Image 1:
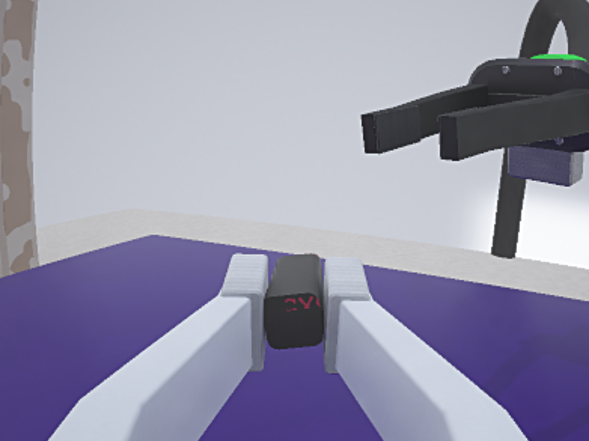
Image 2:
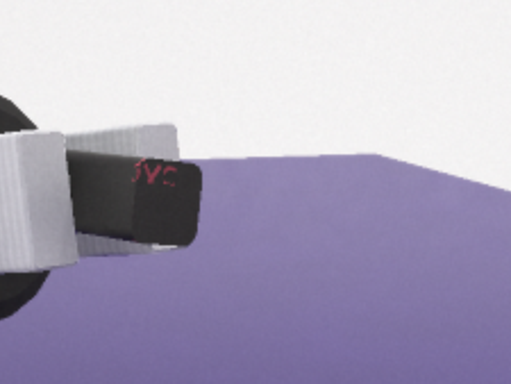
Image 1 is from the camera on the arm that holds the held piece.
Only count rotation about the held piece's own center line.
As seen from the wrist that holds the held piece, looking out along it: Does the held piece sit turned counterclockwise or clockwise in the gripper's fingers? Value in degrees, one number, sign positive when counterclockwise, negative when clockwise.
9
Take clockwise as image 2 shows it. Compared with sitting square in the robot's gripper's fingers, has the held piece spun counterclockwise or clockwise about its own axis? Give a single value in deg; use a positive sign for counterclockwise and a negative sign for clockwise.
-9
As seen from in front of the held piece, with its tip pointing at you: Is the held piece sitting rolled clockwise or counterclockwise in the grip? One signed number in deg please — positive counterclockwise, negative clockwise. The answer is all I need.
-9
